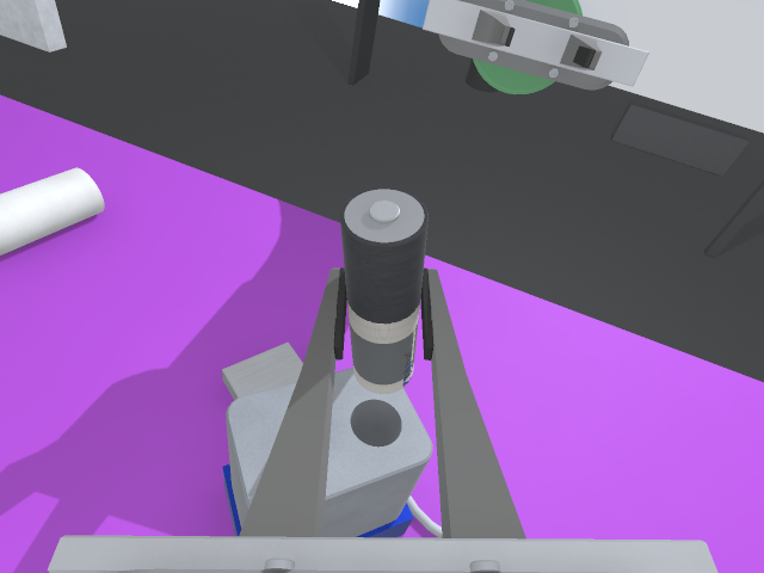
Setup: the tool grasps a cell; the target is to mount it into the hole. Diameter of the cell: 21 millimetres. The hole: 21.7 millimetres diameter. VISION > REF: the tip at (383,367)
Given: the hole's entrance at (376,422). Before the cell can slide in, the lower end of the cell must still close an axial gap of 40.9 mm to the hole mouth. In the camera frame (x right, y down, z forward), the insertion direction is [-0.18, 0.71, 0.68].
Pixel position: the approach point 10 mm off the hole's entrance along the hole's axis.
(380,409)
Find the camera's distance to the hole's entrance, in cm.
20.3 cm
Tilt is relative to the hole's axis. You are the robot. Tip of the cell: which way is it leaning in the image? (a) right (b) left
a
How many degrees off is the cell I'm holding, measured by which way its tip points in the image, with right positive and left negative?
8°
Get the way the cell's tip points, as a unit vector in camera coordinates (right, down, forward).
[0.00, 0.65, 0.76]
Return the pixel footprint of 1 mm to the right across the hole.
2.4
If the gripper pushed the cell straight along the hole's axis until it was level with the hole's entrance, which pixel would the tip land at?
(365,426)
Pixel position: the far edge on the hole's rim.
(382,400)
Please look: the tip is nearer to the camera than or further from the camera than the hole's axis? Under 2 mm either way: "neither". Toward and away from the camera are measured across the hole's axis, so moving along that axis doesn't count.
nearer
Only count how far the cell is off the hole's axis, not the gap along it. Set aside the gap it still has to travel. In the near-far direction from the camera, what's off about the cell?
It's too near the camera.
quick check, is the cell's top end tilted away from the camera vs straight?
no
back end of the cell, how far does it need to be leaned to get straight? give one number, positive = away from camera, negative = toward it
+9°
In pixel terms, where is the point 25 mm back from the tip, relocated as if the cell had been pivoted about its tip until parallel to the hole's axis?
(397,319)
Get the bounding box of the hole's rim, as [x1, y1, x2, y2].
[350, 399, 401, 446]
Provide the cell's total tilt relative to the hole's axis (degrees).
12
